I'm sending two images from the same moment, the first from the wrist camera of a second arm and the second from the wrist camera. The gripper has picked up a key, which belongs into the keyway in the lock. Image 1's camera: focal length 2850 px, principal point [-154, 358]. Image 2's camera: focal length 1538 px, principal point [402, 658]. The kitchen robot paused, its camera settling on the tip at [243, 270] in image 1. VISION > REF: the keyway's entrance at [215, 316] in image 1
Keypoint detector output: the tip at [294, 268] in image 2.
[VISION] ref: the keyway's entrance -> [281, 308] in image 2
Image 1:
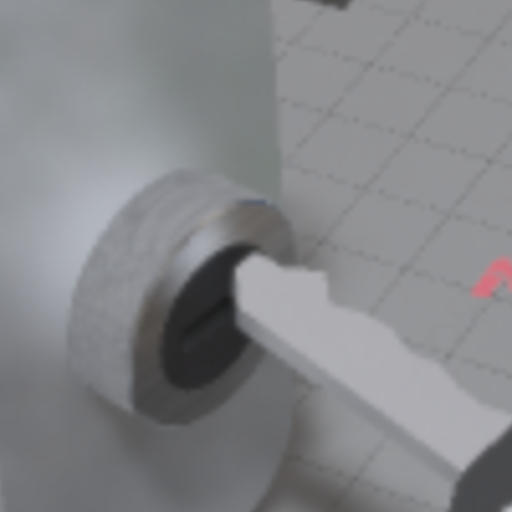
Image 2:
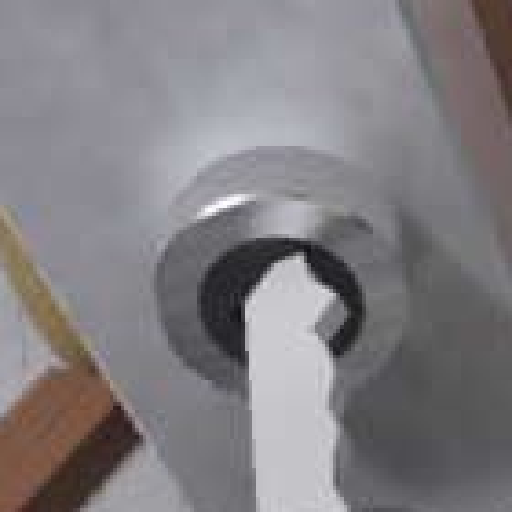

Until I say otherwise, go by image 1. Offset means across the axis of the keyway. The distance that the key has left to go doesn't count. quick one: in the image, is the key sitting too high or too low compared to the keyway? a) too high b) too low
a
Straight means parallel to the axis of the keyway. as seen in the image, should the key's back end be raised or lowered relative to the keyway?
it should be raised.
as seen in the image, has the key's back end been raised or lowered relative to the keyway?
it's been lowered.
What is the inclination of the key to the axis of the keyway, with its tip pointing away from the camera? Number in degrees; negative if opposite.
-11
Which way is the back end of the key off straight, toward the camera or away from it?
Away from the camera, by 11°.
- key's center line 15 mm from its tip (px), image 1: [377, 367]
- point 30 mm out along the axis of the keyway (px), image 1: [490, 467]
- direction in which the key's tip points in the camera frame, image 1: [-0.70, -0.57, 0.44]
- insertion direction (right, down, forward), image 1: [-0.67, -0.42, 0.61]
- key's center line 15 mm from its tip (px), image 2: [306, 409]
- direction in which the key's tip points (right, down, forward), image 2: [-0.10, -0.87, 0.49]
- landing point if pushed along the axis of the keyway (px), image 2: [295, 261]
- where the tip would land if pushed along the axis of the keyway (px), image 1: [235, 265]
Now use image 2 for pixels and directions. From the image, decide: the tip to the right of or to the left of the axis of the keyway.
right
